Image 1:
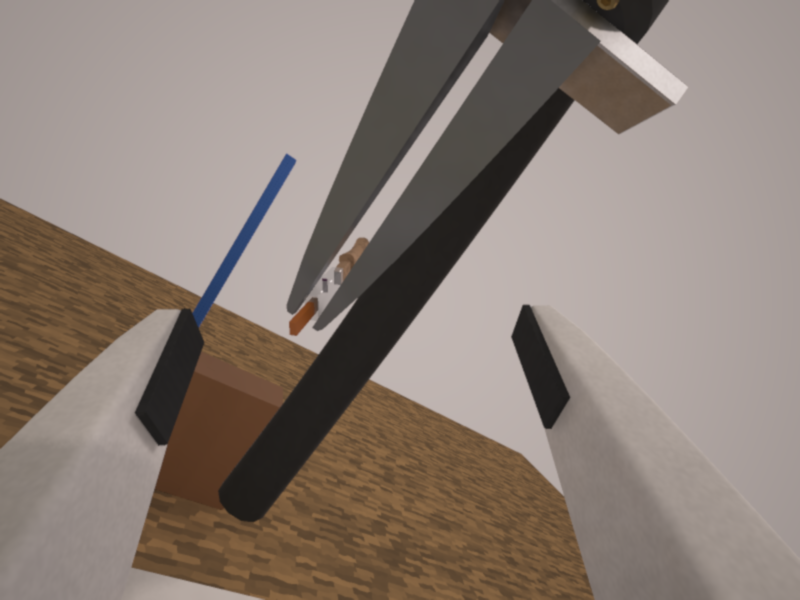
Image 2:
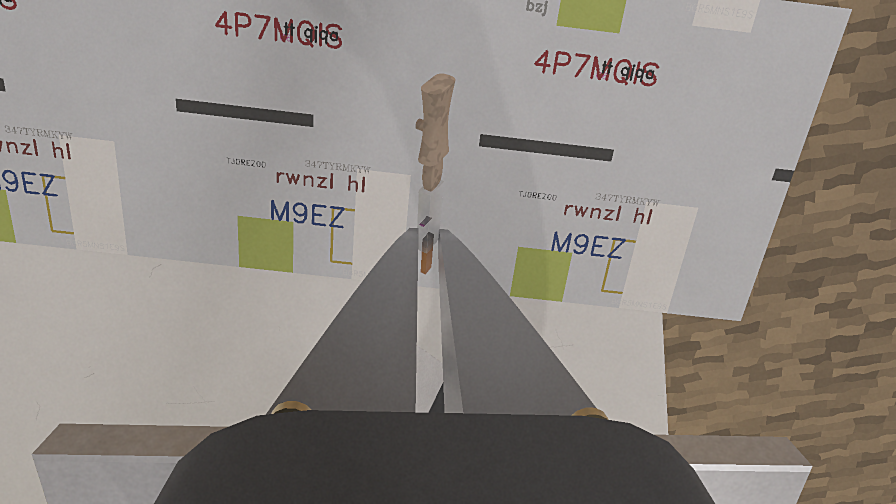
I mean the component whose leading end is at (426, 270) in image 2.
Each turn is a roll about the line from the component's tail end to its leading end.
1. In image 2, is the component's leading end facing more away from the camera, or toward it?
Away

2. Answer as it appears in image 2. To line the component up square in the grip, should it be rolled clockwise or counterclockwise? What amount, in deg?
Counterclockwise, 30°

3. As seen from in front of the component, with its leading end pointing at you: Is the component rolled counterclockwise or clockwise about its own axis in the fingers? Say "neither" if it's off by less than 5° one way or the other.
Counterclockwise

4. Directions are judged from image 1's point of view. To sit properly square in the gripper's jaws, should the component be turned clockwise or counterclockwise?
Clockwise
